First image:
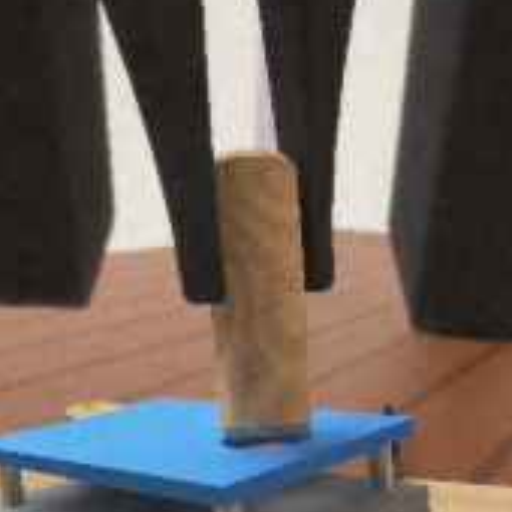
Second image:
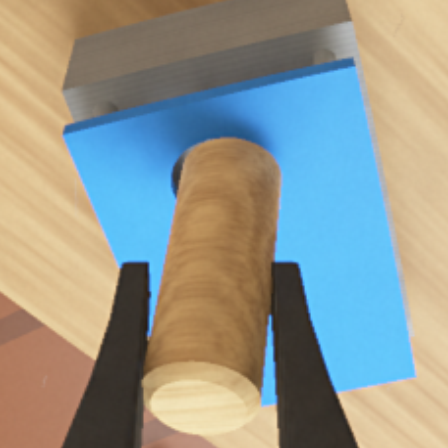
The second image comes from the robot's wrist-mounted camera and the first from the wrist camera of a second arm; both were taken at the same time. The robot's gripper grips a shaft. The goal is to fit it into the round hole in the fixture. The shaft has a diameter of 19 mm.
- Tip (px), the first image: (267, 435)
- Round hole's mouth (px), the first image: (268, 437)
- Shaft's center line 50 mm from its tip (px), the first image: (249, 185)
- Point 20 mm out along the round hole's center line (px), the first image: (258, 340)
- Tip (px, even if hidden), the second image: (233, 169)
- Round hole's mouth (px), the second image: (220, 181)
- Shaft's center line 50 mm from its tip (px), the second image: (202, 381)
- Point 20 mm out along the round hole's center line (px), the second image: (221, 244)
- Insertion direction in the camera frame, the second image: [0.00, -0.67, 0.75]
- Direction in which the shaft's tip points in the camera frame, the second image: [0.11, -0.76, 0.64]
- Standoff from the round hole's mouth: 1.5 mm
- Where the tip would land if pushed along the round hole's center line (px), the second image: (232, 164)
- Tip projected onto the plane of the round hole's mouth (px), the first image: (268, 442)
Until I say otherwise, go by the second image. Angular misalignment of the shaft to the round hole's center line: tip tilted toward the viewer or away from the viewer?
Toward
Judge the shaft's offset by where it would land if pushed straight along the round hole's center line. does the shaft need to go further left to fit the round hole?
yes
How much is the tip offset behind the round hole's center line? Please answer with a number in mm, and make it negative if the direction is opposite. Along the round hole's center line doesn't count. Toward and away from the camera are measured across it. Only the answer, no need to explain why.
-3.7
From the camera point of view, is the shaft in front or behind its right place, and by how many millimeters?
In front, 3.7 mm
